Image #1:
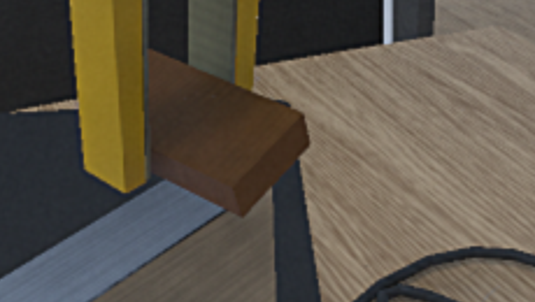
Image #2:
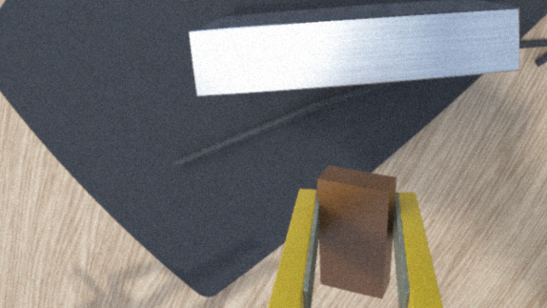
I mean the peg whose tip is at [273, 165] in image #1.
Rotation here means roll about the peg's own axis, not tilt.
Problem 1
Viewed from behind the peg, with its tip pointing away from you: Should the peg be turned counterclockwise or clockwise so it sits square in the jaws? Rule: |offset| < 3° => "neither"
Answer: counterclockwise
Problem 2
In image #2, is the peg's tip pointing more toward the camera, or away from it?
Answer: away
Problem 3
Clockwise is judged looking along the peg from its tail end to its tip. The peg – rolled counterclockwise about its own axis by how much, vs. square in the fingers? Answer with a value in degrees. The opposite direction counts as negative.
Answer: -18
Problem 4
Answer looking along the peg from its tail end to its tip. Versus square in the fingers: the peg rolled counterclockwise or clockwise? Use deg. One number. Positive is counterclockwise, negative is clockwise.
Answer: -18
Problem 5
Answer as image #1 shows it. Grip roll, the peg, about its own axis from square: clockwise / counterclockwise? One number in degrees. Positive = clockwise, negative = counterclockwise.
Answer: -18
